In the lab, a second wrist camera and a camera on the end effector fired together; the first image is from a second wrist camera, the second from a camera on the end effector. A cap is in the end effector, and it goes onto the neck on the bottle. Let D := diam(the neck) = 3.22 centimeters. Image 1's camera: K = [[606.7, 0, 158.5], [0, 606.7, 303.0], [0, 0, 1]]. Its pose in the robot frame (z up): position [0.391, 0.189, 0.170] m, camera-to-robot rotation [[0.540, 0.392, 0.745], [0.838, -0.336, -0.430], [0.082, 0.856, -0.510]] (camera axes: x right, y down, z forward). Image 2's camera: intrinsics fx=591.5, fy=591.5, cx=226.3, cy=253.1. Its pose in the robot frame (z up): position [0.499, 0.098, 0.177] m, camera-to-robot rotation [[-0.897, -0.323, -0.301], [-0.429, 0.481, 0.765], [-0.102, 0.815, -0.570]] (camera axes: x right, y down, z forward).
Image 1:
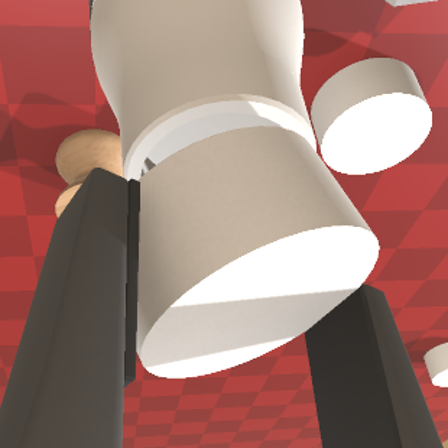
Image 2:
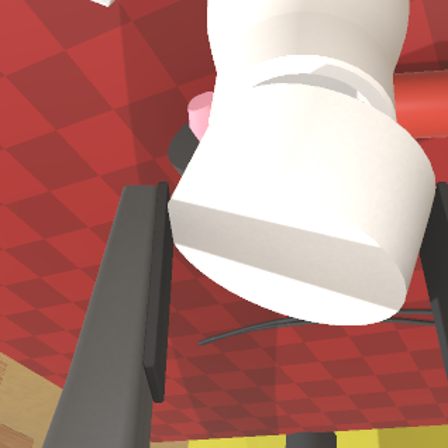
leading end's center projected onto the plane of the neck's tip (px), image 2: (317, 131)
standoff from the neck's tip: 9.1 mm
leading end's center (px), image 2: (316, 170)

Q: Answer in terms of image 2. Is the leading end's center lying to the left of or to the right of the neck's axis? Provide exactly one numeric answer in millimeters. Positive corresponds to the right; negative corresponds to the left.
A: 2.8

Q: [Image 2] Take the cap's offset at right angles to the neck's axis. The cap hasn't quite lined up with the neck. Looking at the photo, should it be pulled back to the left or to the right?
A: It should be pulled back to the left.

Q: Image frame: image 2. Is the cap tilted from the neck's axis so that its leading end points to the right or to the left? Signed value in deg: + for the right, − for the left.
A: 17
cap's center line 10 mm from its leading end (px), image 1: (236, 267)

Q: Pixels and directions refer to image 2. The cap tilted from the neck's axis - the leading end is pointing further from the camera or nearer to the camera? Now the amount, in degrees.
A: 6° nearer

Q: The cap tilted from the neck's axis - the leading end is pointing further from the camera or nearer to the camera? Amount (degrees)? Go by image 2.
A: 6° nearer
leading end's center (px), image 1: (208, 217)
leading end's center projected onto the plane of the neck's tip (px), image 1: (201, 174)

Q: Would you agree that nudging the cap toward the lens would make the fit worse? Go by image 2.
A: Yes
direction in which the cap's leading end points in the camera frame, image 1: [-0.38, -0.81, 0.44]
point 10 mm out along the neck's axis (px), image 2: (298, 178)
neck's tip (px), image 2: (300, 136)
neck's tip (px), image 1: (219, 174)
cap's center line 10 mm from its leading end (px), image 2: (296, 219)

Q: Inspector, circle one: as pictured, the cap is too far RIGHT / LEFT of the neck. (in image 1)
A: Left

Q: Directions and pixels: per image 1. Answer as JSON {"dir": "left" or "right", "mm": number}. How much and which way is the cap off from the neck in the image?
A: {"dir": "left", "mm": 2.9}

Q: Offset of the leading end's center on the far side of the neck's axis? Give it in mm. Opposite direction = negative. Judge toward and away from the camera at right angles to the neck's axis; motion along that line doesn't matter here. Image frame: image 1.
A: -0.8

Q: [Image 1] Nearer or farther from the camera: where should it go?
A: farther
